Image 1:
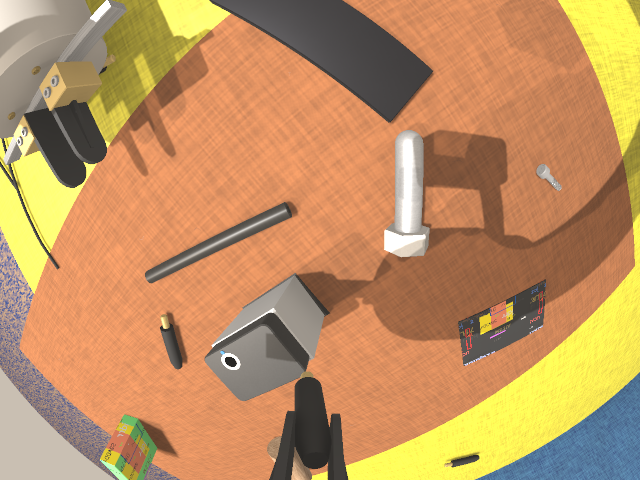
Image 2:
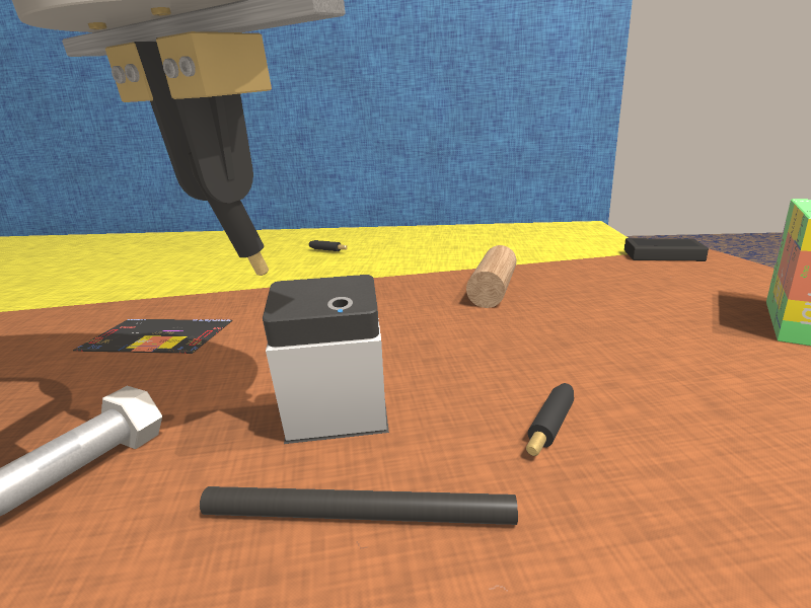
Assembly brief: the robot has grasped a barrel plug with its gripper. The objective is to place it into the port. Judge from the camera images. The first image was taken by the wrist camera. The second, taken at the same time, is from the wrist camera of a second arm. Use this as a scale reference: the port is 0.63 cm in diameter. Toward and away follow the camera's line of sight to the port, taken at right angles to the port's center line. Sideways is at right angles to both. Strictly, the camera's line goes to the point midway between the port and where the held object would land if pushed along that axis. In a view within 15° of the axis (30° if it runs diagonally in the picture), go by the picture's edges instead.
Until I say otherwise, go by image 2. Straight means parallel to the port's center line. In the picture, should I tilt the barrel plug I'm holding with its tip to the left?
Yes
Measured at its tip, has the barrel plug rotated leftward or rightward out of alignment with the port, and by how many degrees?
Rightward, 15°
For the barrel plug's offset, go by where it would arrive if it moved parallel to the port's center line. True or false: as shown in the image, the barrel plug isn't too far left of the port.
False
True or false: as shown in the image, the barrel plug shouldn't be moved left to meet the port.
True
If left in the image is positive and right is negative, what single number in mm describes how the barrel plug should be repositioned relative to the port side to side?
-28.1 mm
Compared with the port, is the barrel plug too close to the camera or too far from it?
Too far
